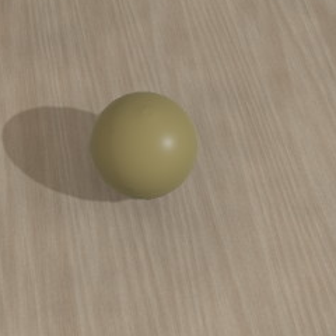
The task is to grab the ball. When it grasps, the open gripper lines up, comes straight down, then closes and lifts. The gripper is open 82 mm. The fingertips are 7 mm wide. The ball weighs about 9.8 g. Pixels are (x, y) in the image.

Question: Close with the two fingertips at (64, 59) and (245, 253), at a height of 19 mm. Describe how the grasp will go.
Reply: It's held firmly, and lifts cleanly.
